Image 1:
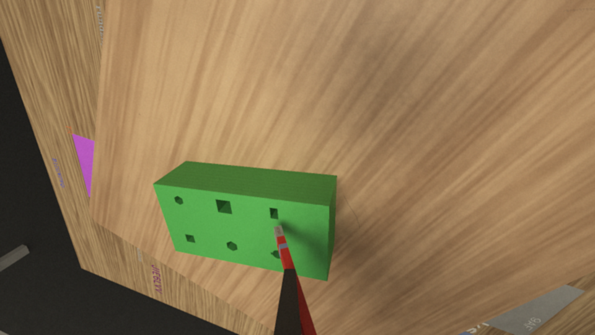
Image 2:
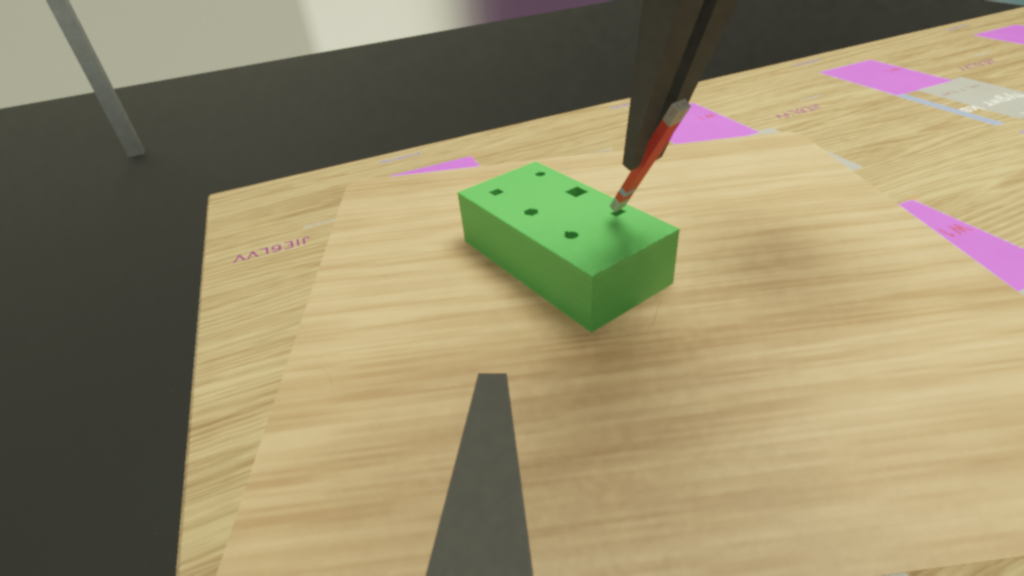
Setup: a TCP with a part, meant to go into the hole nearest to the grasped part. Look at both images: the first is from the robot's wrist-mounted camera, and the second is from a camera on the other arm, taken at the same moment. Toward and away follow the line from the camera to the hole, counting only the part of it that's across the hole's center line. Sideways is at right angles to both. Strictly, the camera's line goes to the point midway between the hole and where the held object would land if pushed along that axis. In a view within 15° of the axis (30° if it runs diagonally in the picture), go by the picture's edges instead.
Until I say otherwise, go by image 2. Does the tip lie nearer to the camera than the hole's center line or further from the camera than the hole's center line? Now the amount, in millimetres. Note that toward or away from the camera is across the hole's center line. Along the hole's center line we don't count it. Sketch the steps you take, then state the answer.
Image 2: tip at [616, 206], hole at [618, 212]
Image 1: tip at [277, 230], hole at [273, 213]
Let g be the gap along the axis, d the offset away from image 2's camera, and s the offset to the right in image 2
s ≈ -0.7 mm
In image 2 it looks 2.8 mm out along the axis: 0.87 g + 0.49 d = 2.8
In image 1 it looks 6.4 mm across the axis (right is positive): -0.94 d + 0.33 s = 6.4
Solving: g = 7.2 mm, d = -7.1 mm
Answer: nearer, 7.1 mm
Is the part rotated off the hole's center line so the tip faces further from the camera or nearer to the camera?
further
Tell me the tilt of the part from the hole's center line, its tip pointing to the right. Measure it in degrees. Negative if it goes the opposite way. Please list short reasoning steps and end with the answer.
Tip at [616, 206]
50 mm back along its center line: [659, 140]
If it were straight, that would be at [620, 108]
The difference has a component of 39.3 px to the right
At about 2.35 px/mm, that's 39.3 / 2.35 = 16.7 mm
Its rear end leans asin(16.7 / 50) = 20° that way, so its tip points to the left
Answer: -20
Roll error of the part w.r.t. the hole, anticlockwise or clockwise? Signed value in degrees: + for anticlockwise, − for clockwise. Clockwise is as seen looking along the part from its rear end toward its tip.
-2
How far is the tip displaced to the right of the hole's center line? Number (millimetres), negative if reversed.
-0.7
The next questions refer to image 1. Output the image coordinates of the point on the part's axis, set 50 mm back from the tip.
[304, 318]
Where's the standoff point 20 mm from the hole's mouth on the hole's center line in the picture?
[260, 238]
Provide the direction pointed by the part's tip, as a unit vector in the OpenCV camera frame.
[-0.28, -0.47, 0.84]
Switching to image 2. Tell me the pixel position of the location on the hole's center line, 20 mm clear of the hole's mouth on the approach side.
[619, 177]
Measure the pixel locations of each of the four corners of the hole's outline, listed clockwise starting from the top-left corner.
[609, 213], [620, 208], [626, 211], [616, 216]
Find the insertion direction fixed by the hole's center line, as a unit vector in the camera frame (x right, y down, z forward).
[0.08, 0.80, 0.60]
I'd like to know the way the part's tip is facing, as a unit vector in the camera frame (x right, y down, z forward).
[-0.19, 0.44, 0.88]
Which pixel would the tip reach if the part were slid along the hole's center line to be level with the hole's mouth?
[616, 219]
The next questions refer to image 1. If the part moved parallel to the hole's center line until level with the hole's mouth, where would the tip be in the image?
[281, 222]
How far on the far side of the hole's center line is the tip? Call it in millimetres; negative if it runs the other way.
3.2
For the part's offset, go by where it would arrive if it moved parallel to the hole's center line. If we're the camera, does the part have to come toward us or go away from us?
toward us
